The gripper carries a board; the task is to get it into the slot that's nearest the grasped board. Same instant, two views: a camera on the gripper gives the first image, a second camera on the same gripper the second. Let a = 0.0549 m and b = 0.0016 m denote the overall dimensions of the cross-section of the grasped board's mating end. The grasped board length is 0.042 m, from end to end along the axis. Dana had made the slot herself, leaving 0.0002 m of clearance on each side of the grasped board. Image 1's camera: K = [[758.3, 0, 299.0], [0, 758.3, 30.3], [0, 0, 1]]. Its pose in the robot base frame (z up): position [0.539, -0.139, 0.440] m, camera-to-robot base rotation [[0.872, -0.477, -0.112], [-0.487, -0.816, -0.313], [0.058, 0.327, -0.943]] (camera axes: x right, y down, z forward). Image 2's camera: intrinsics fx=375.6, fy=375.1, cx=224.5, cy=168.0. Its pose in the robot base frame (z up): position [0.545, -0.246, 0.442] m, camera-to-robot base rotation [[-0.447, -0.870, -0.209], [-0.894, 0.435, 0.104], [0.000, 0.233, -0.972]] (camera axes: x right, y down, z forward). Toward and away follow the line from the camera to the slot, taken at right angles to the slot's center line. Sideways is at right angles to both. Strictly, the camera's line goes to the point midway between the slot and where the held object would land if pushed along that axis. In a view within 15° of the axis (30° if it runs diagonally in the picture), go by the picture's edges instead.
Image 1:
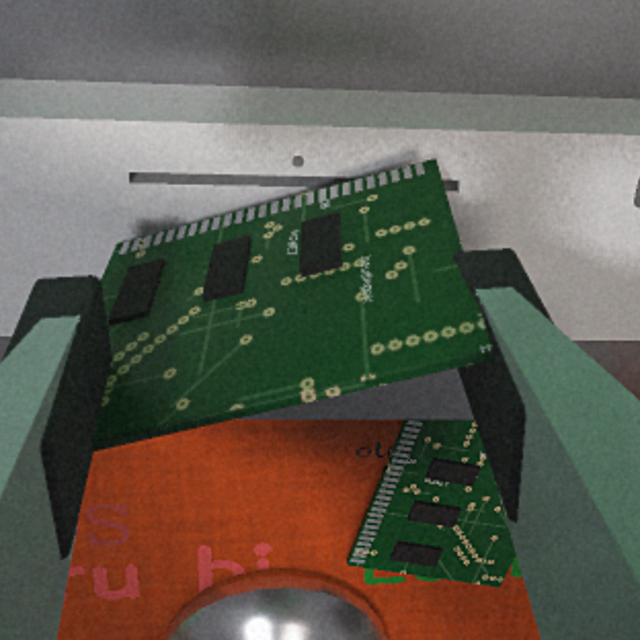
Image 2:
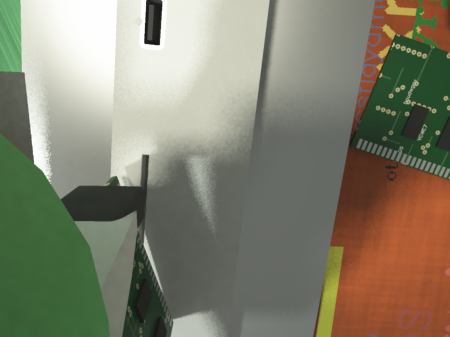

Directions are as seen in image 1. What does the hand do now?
Tilt the board's tail end 5.0° right, pivoting on its leading end. Twist it 21.3° clockwise, as seen from its tail end. Shift the board 4.1 mm right and 1.8 mm toward the camera. Then guide it straight in.
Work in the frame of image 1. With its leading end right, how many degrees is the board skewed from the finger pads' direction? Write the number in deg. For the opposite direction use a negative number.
5.0
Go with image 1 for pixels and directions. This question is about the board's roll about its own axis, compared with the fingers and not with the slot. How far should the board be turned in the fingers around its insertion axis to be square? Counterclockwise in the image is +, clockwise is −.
-15.9°
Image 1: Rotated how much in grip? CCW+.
+15.9°
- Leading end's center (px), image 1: (273, 205)
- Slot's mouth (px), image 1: (296, 182)
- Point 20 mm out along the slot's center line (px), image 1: (304, 254)
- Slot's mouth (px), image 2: (140, 237)
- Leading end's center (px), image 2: (144, 254)
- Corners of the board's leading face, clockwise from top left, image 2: (112, 178), (117, 177), (172, 320), (168, 321)
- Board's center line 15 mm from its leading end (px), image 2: (133, 282)
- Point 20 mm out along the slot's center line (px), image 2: (124, 268)
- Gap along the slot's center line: 3.6 mm
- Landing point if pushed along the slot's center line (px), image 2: (147, 249)
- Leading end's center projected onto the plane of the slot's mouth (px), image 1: (273, 193)
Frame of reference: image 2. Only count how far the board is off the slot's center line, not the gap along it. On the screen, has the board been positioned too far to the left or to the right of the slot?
It has been positioned too far to the right.
